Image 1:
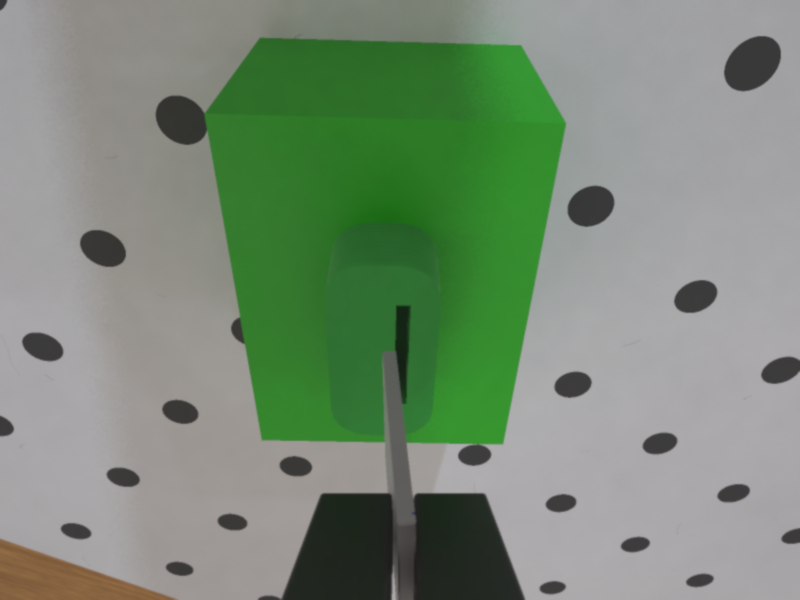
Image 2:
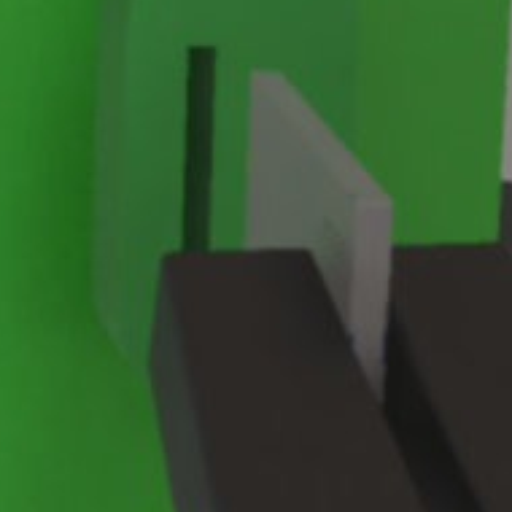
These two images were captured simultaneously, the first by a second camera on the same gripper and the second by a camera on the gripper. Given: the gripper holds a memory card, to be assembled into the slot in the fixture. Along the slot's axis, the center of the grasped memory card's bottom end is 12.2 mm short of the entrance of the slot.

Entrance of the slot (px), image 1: (401, 357)
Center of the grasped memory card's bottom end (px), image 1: (390, 408)
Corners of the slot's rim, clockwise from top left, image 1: (396, 305), (410, 305), (406, 404), (393, 403)
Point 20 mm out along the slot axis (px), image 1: (401, 445)
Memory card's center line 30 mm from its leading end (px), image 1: (405, 572)
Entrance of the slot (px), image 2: (197, 183)
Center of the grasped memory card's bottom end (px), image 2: (259, 216)
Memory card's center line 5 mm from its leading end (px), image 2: (272, 237)
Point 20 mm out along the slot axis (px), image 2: (264, 243)
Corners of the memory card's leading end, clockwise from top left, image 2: (250, 70), (278, 70), (267, 355), (241, 355)
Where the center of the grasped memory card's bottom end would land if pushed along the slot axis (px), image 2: (219, 182)
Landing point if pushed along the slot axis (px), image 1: (391, 358)

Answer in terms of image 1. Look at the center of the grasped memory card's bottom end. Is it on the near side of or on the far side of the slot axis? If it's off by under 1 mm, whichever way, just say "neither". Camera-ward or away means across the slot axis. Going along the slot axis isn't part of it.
neither

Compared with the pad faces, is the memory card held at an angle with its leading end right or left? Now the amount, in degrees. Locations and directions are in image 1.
Left, 5 degrees

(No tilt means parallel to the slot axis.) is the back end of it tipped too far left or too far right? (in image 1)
right

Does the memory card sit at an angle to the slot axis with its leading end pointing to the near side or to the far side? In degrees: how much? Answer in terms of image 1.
Far side, 5 degrees
